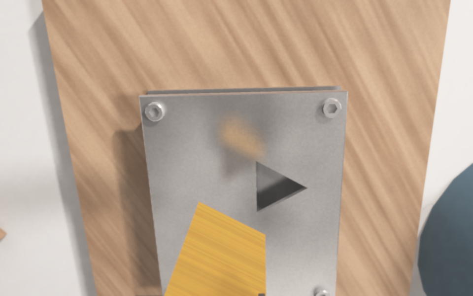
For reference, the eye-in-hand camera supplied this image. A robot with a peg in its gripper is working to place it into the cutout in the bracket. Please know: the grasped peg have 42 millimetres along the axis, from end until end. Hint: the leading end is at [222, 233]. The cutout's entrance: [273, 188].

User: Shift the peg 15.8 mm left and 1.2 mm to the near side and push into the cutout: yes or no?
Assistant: No. That move goes the wrong way. Move the peg 15.8 mm right and 1.2 mm to the near side. Then push it straight in.
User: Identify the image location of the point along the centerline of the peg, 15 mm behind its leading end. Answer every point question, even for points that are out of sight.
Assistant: [216, 265]
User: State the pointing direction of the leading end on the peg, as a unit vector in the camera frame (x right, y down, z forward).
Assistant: [0.07, -0.31, 0.95]
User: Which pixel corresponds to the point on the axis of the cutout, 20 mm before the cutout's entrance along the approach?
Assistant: [276, 215]
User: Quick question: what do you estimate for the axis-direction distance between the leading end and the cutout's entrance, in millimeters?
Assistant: 29.7
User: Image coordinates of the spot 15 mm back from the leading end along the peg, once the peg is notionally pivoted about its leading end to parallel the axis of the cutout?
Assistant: [217, 265]
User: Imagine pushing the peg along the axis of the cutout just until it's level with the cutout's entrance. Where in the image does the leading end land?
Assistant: [230, 189]
